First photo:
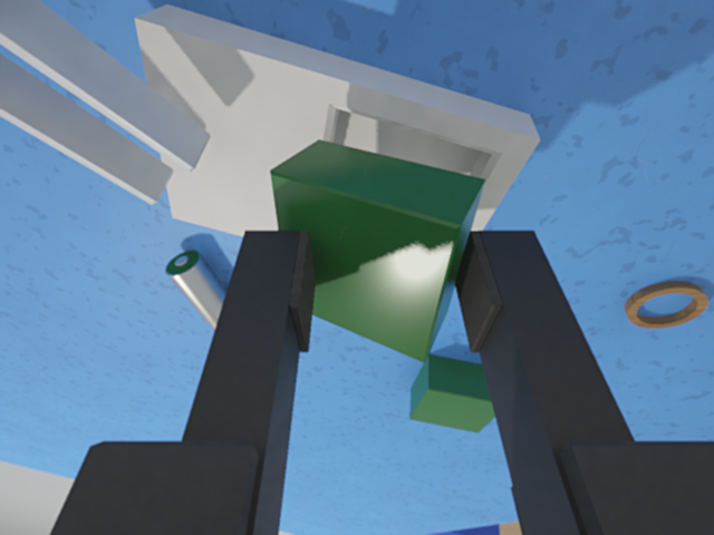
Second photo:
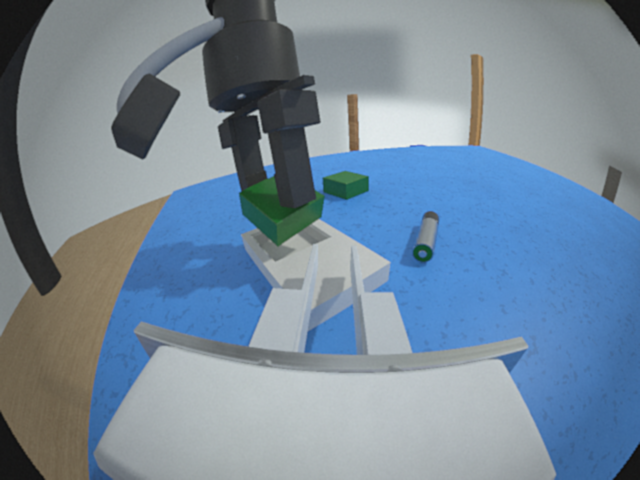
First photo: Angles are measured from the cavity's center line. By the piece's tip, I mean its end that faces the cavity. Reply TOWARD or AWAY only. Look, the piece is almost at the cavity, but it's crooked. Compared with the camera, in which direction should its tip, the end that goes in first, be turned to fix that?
TOWARD
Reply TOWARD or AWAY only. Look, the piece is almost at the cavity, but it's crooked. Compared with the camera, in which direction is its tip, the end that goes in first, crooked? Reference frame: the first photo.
AWAY
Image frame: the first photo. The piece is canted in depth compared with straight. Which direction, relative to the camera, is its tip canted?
Away from the camera
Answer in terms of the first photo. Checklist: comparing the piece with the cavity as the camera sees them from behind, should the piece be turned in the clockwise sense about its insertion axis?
Yes
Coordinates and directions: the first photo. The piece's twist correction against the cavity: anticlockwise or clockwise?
The twist correction is clockwise.
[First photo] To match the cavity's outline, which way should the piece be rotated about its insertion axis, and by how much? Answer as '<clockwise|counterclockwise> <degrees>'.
clockwise 13
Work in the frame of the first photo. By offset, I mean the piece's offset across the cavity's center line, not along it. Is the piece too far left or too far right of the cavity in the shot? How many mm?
Right, 1 mm
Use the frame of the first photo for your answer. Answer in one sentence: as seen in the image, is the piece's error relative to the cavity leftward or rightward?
Its error is rightward.
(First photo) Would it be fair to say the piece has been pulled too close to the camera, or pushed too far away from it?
pulled
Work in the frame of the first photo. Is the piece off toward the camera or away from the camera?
toward the camera
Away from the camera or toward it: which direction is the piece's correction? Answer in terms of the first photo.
Away from the camera.
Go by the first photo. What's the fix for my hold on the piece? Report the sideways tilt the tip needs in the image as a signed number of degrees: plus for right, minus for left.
-19°
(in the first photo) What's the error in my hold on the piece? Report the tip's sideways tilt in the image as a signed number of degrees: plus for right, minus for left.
19°
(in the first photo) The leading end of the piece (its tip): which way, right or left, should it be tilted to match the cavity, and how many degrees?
Left, 19°
